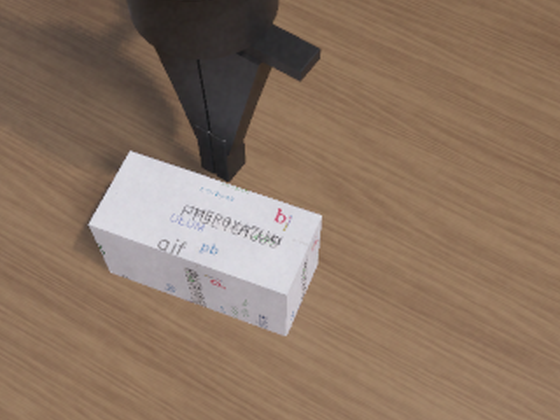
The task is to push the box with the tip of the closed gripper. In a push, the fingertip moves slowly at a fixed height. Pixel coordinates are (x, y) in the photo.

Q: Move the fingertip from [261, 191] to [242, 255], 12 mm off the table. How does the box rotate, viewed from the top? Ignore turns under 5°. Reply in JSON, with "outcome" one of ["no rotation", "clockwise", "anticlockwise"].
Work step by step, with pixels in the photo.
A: In the photo, it goes mostly down.
The center of mass is at [209, 245]. Projected to the push's height, it's at [211, 257].
The push's line passes right of the center of mass.
Pushing down, right of the center of mass, turns it clockwise.
Answer: {"outcome": "clockwise"}
